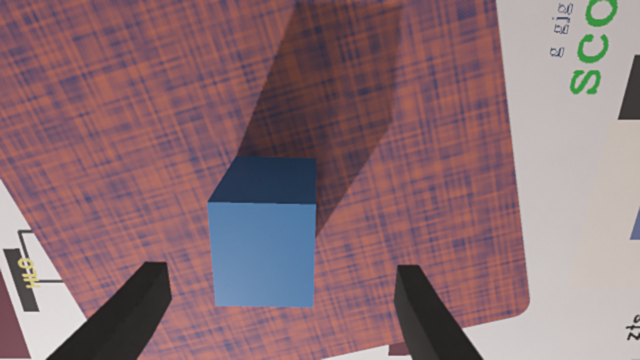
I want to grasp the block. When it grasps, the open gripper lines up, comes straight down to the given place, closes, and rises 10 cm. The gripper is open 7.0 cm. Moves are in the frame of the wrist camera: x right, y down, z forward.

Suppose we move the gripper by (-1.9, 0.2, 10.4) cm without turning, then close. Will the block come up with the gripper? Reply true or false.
true

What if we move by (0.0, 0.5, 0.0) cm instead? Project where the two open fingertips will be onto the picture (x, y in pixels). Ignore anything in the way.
(169, 296) and (395, 299)

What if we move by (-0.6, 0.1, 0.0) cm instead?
(151, 286) and (376, 288)

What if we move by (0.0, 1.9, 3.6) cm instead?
(203, 306) and (378, 308)
